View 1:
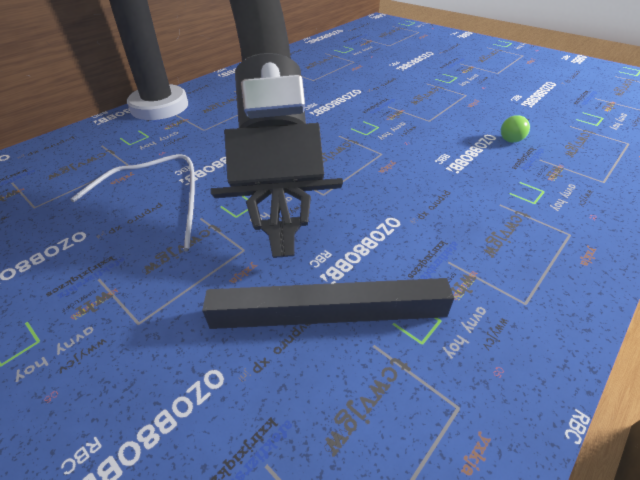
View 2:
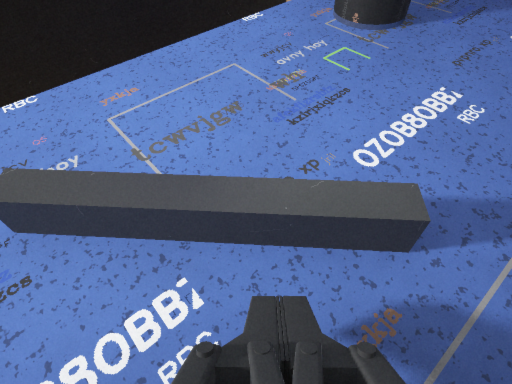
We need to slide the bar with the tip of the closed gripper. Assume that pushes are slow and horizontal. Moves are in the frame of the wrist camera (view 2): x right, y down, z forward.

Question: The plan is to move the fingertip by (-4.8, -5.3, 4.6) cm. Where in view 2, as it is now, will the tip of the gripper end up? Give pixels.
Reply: (179, 176)

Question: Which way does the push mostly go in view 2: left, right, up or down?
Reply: up

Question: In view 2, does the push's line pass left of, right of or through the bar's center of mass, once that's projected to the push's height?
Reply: Through it

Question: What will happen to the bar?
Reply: It slides along with almost no turn.

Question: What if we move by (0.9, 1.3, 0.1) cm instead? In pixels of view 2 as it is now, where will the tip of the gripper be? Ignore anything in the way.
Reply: (303, 347)

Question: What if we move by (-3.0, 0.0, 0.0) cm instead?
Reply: (196, 314)

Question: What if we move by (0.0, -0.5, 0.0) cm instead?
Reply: (278, 300)
